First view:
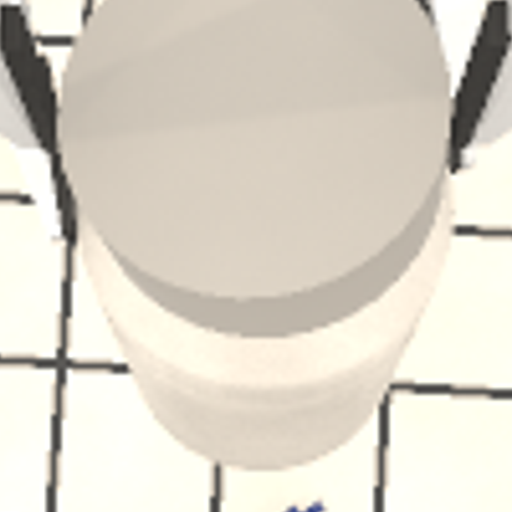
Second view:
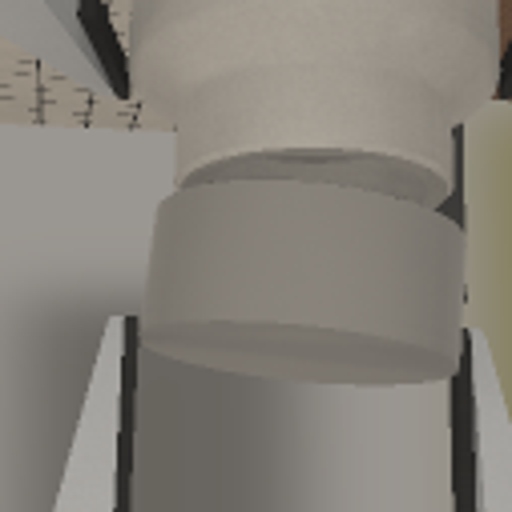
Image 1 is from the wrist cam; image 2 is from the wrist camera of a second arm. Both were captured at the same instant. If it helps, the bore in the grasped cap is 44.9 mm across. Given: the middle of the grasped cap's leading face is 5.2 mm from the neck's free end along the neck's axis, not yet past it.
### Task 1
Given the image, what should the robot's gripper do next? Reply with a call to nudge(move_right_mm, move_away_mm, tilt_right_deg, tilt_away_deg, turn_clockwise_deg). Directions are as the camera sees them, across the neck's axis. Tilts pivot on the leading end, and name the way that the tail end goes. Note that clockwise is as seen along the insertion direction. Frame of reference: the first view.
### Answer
nudge(-0.2, 3.4, 5, 0, 0)
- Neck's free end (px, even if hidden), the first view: (264, 157)
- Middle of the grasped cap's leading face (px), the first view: (266, 166)
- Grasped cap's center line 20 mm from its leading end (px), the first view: (252, 108)
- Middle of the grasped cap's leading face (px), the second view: (310, 231)
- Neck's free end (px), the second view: (313, 194)
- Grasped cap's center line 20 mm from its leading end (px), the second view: (298, 353)
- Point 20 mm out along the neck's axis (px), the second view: (313, 317)
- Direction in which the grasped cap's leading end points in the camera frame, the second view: [0.10, -0.96, 0.28]
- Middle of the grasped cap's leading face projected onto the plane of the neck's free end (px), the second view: (311, 201)
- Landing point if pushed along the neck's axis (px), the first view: (266, 179)
